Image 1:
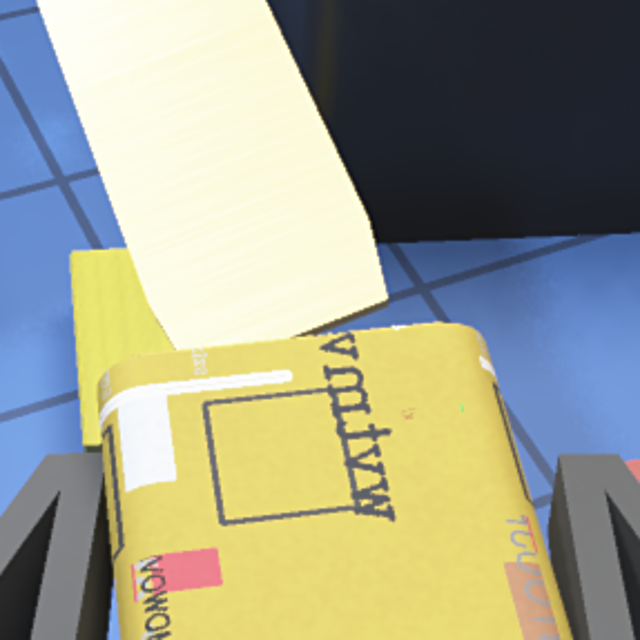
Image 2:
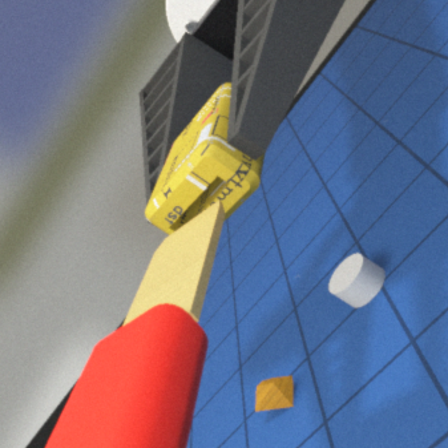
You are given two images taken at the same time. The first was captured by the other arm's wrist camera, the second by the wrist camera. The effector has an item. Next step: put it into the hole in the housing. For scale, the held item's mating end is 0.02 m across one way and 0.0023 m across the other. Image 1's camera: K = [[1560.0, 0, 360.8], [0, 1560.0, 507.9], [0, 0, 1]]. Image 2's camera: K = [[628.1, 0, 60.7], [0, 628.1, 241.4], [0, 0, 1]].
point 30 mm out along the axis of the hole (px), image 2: (175, 279)
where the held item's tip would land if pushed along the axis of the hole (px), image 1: (303, 400)
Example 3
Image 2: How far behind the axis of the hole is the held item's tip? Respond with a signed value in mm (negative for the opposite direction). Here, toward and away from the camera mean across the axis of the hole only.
0.1
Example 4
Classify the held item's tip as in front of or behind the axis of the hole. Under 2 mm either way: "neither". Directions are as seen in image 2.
neither
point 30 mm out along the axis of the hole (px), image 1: (254, 153)
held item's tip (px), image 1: (291, 340)
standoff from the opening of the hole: 6.6 mm
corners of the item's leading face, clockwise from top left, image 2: (165, 238), (219, 199), (222, 203), (168, 241)
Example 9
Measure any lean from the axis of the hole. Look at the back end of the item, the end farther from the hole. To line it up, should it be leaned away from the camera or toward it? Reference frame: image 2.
Away
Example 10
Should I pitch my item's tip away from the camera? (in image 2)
No.
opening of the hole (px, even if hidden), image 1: (302, 400)
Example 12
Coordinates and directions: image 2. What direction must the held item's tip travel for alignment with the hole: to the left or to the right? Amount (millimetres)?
0.0 mm
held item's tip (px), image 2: (193, 221)
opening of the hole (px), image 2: (197, 206)
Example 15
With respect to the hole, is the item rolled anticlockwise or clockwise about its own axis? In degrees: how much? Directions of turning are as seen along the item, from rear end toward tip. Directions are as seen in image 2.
12° clockwise
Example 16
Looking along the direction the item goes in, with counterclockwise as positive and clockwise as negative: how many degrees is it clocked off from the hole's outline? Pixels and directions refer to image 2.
-12°
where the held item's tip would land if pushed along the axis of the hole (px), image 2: (197, 207)
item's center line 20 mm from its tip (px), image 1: (220, 170)
